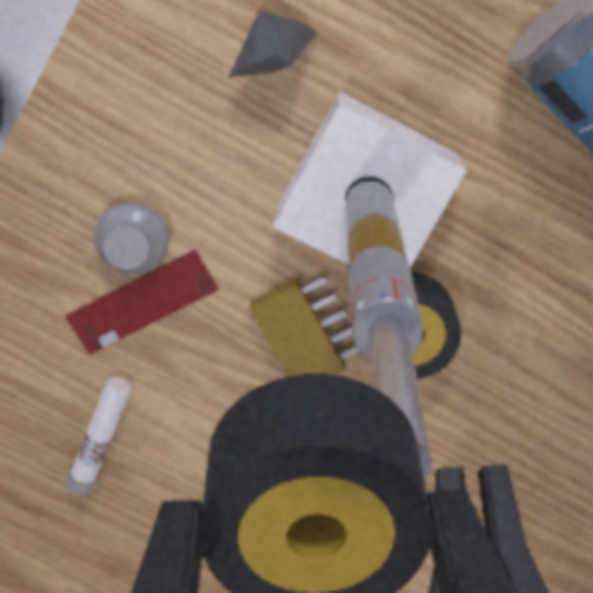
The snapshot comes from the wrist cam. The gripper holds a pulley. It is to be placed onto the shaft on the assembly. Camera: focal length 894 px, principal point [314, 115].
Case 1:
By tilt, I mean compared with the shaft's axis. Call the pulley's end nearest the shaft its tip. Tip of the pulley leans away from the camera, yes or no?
No
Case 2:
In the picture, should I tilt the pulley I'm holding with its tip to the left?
No
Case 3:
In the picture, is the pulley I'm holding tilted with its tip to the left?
Yes
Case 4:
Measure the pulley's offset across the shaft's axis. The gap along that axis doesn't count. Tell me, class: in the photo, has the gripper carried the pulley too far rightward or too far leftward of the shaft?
It has carried it too far leftward.
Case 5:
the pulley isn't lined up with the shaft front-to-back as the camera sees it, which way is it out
forward, toward the camera
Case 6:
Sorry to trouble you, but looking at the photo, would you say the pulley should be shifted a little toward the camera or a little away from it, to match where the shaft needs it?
away
